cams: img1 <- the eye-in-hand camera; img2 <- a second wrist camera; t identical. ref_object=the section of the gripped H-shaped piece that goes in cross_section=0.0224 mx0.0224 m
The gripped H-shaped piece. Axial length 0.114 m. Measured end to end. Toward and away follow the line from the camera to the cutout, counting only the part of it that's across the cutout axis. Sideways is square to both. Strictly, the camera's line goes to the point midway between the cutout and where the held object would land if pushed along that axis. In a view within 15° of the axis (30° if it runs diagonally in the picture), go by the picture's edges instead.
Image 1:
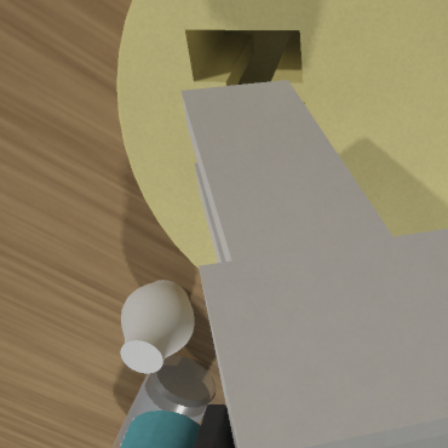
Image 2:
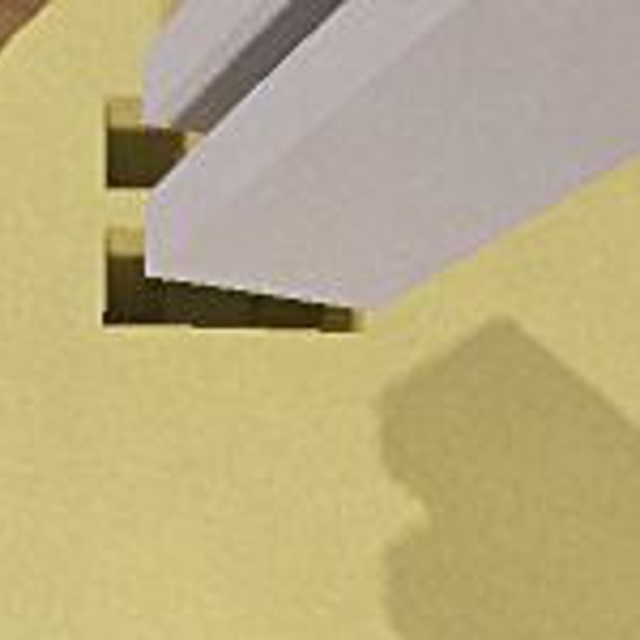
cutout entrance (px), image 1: (249,92)
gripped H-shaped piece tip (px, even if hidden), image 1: (241,138)
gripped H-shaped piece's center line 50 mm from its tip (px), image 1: (288,246)
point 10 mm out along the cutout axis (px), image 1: (242,107)
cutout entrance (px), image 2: (232,210)
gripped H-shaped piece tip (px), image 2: (257,183)
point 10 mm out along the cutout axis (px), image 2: (243,170)
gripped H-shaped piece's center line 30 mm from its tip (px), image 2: (427,41)
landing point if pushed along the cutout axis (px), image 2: (239,249)
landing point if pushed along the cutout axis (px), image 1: (253,111)

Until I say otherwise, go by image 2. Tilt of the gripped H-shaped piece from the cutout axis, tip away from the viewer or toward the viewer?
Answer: toward

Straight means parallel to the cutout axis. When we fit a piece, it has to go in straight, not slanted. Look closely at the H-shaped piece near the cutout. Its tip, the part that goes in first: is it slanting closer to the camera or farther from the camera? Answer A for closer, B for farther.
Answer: A

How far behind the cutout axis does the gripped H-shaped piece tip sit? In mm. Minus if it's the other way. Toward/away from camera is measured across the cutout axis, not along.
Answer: -4

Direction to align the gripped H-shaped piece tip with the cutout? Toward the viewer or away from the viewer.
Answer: away

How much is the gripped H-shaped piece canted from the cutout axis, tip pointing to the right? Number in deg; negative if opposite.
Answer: -18

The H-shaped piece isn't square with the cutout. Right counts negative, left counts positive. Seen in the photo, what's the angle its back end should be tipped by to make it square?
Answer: 18°

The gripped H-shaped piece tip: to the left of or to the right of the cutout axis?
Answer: right

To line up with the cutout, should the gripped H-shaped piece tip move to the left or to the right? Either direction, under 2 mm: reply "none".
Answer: none

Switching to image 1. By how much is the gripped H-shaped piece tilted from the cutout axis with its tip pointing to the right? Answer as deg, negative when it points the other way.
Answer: -16

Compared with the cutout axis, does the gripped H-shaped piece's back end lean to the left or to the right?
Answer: right

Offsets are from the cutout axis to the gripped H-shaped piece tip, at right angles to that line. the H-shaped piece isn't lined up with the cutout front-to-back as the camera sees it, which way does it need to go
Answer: forward, toward the camera

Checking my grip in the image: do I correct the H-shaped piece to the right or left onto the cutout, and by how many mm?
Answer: Left, 3 mm

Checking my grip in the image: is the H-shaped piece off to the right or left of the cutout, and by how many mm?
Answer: Right, 3 mm
